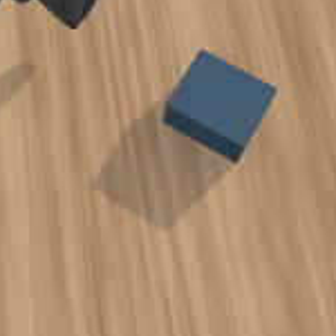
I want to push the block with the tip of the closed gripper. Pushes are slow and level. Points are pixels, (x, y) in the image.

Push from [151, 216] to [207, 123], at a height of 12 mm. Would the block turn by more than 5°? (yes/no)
no

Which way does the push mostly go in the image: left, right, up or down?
up
